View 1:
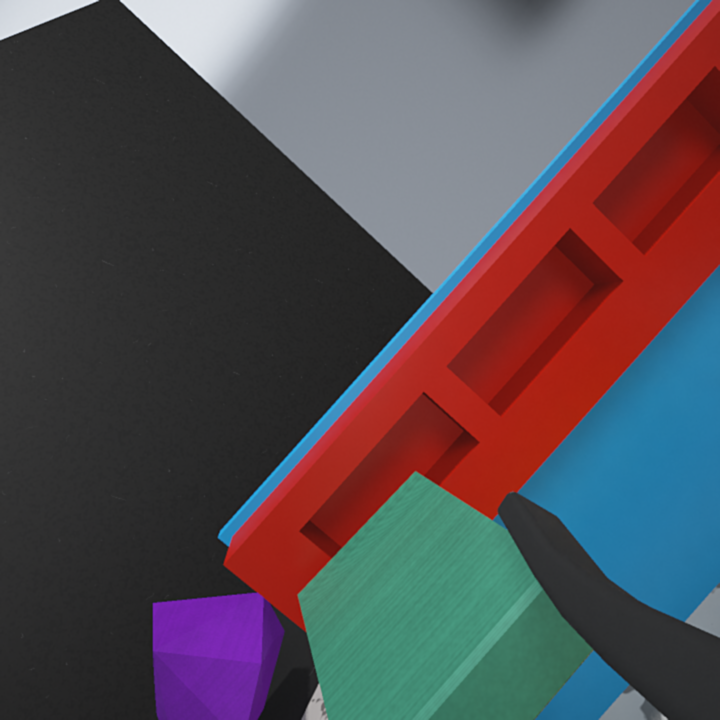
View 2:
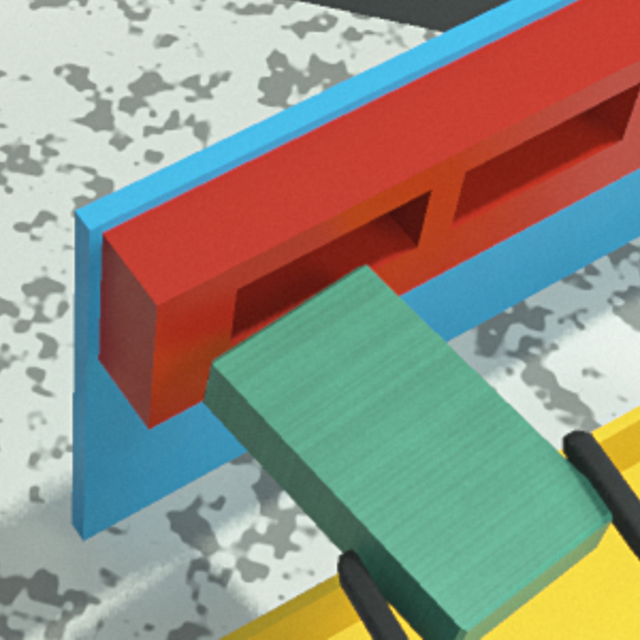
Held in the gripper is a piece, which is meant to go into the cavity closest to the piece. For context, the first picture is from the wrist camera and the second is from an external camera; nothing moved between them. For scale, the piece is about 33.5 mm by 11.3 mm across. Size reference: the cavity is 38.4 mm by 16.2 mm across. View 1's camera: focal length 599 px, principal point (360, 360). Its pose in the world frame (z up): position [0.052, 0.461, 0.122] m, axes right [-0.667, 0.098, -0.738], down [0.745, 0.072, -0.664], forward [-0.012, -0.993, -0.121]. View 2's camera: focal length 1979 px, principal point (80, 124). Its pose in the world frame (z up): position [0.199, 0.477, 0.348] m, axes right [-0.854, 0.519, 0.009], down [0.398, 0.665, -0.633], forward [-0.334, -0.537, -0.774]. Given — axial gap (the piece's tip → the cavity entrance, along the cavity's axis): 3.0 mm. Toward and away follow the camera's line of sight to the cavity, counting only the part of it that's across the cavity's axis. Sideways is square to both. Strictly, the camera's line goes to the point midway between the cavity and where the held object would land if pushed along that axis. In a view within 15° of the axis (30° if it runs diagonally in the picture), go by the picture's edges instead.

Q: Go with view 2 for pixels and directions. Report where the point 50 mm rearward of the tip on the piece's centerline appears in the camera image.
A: (503, 556)

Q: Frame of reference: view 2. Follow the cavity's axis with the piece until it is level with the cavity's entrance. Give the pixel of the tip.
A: (271, 316)

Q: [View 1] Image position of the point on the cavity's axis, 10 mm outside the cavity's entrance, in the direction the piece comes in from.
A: (398, 501)

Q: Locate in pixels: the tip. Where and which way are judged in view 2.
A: (282, 329)

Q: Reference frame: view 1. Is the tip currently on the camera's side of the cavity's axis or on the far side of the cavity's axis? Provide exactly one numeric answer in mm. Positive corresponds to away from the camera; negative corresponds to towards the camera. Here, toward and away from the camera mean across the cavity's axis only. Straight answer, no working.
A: 10

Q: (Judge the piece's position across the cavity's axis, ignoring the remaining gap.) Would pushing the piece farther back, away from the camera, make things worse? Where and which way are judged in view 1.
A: Yes

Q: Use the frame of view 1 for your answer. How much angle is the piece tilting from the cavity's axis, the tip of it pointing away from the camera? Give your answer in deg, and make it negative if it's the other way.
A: 1.5

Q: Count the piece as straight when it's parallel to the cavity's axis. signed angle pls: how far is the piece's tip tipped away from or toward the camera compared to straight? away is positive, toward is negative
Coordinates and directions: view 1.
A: +1.5°

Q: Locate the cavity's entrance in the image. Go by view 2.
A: (330, 267)

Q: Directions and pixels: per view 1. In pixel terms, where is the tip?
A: (375, 549)

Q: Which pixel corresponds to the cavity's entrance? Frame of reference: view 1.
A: (390, 486)

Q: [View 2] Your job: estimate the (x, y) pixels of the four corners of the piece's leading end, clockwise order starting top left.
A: (212, 360), (358, 267), (347, 301), (204, 393)

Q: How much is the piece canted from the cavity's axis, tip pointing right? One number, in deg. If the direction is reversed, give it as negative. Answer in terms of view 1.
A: -6.8

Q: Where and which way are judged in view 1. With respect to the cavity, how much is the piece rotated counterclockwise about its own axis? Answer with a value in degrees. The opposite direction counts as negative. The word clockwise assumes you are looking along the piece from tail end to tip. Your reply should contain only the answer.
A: -4.3

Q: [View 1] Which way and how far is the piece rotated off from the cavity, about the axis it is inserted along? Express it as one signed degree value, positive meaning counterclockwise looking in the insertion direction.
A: -4.3°

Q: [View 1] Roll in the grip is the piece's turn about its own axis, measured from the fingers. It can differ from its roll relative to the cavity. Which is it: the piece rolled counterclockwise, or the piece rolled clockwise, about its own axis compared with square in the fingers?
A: clockwise

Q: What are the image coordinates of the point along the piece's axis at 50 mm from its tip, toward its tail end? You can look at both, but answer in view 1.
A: (468, 679)

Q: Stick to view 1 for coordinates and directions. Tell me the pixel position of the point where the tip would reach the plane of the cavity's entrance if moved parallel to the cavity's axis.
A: (374, 543)

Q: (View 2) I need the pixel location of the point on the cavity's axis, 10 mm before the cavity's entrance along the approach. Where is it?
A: (367, 311)

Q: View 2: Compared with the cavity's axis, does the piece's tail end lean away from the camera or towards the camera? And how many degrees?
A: away, 4.4 degrees

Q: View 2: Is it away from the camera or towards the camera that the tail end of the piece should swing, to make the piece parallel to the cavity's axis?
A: towards
